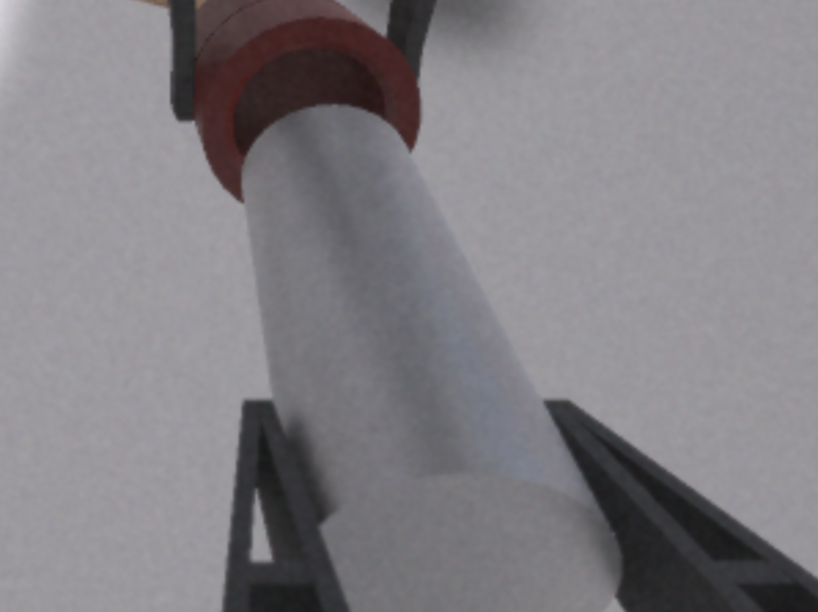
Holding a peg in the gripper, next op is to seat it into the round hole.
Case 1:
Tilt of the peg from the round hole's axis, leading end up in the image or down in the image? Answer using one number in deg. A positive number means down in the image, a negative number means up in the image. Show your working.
Leading end at [325, 178]
50 mm back along its center line: [391, 382]
If it were straight, that would be at [433, 348]
The difference has a component of 37.1 px down in the image
At about 6.37 px/mm, that's 37.1 / 6.37 = 5.8 mm
Its tail end leans asin(5.8 / 50) = 7° that way, so its leading end points up in the image
Final answer: -7
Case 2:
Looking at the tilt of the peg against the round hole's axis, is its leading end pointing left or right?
right
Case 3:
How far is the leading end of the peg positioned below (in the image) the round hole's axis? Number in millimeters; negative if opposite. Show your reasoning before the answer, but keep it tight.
Leading end at [325, 178], round hole at [311, 123]
Gap along the axis ≈ 18.5 mm
Pushed straight in, it lands at [301, 140]
Its miss has a component of 16.3 px down in the image
Scale that way ≈ 4.36 px/mm
Offset = 16.3 / 4.36 = 3.7 mm
Final answer: 3.7
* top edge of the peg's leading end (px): [335, 105]
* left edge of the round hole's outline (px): [234, 123]
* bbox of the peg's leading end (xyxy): [241, 105, 411, 245]
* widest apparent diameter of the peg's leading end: 170 px
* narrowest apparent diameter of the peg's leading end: 138 px
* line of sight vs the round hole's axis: 27°
